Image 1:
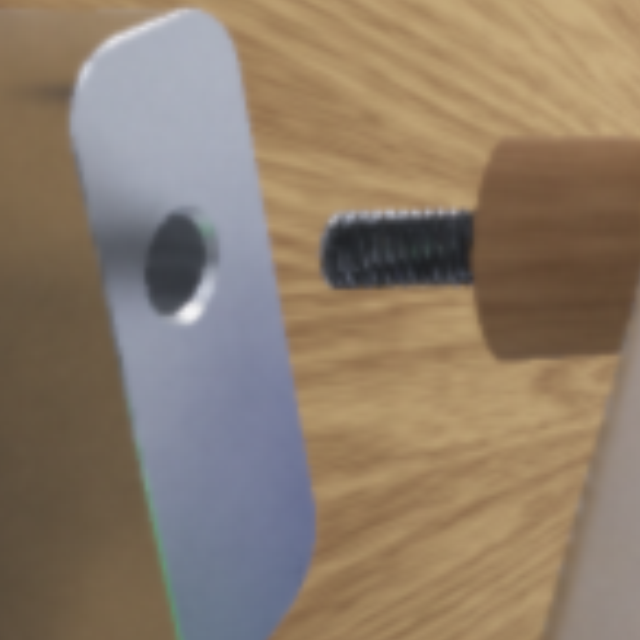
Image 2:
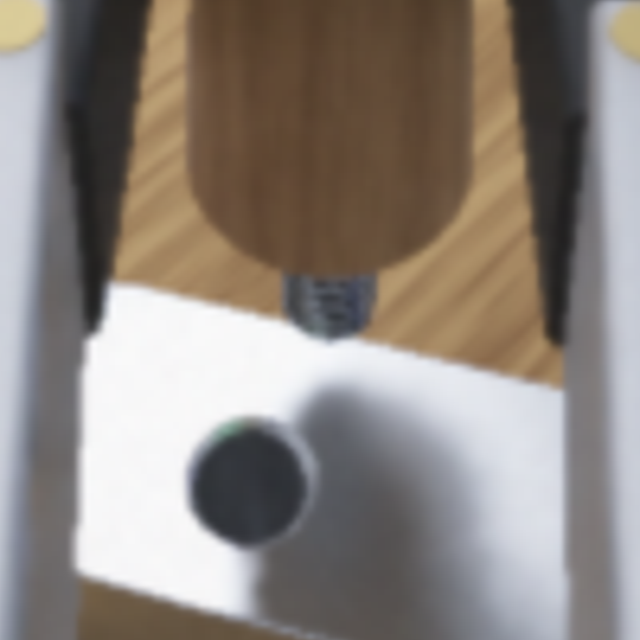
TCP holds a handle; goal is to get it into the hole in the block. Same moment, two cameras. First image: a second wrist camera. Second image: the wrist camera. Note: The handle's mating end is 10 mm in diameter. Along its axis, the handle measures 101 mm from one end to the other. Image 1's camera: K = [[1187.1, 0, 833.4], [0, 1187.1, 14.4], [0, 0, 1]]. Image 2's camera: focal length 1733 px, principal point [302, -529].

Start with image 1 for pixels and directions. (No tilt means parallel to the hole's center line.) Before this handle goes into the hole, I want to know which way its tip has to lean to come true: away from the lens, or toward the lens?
Away from the lens
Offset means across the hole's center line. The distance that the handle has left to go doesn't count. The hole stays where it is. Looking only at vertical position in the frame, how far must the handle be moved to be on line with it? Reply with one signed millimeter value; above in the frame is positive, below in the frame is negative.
-1.7 mm
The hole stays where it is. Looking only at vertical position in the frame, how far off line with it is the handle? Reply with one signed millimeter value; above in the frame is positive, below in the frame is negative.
+1.7 mm
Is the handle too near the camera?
No
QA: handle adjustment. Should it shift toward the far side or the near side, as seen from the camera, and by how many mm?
Near side, 14.3 mm
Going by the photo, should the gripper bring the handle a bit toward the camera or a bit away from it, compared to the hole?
A bit toward the camera, 14.3 mm.
